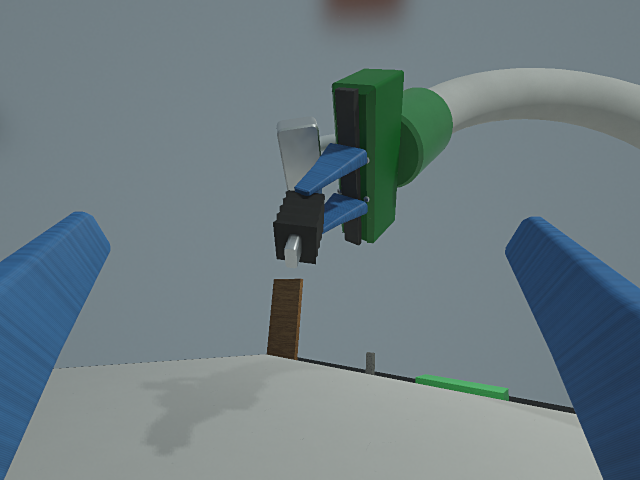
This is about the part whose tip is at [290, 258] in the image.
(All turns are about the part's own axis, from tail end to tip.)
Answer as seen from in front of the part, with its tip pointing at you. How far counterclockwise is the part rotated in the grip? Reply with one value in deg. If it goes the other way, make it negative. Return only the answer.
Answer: -8
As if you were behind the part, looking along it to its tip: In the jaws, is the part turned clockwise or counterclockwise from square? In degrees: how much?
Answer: 8 degrees counterclockwise
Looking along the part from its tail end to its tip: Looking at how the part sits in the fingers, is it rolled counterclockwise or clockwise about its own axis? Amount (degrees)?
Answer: 8 degrees counterclockwise
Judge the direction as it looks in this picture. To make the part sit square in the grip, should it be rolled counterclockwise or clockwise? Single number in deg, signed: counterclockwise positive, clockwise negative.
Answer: 8
